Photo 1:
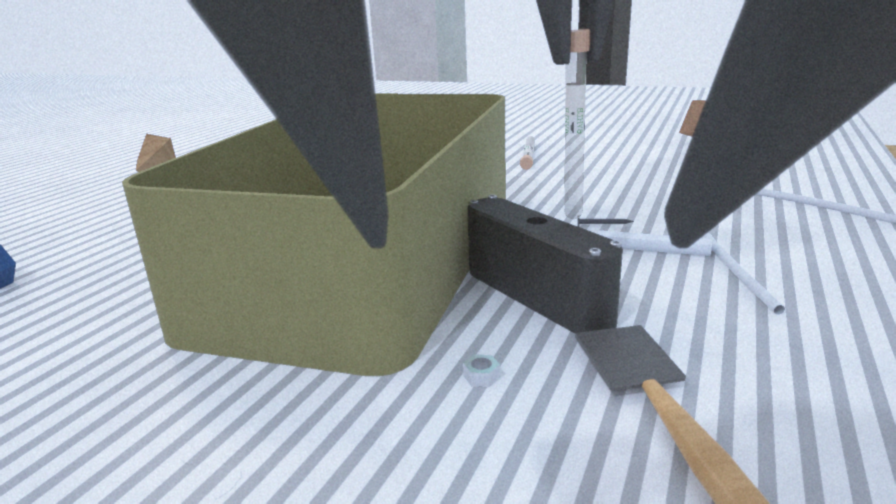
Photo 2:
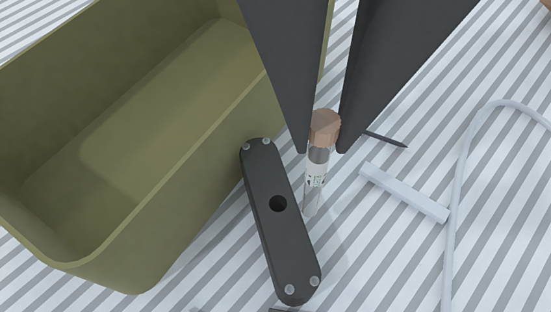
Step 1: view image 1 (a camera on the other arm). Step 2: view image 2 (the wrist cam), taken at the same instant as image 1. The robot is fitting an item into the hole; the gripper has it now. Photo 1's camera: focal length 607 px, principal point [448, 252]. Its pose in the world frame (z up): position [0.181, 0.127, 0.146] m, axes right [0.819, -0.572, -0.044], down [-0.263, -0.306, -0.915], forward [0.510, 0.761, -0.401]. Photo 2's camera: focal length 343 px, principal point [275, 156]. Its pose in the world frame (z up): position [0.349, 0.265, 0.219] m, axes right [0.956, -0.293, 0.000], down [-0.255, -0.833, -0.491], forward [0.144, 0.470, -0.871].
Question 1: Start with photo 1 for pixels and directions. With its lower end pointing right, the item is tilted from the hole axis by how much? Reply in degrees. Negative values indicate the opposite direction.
+1
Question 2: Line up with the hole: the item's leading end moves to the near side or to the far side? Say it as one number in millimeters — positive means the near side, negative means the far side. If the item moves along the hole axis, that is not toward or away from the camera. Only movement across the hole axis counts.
+3
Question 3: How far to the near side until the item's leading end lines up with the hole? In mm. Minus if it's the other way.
+3
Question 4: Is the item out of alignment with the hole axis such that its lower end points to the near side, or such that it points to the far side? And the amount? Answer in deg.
1° to the far side
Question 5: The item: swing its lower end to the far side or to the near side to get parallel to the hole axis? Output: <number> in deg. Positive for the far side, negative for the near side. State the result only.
-1
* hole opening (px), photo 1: [536, 220]
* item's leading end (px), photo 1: [573, 218]
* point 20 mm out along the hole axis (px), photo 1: [537, 181]
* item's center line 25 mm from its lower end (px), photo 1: [574, 168]
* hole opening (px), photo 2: [278, 203]
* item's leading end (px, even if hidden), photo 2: [308, 212]
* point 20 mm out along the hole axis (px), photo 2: [278, 188]
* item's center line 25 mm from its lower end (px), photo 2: [312, 194]
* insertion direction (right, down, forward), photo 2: [0.00, 0.49, 0.87]
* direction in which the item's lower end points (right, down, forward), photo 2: [0.03, 0.49, 0.87]
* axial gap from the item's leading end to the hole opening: 0 mm
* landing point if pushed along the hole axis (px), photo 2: [308, 212]
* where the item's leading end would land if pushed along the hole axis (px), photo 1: [573, 218]
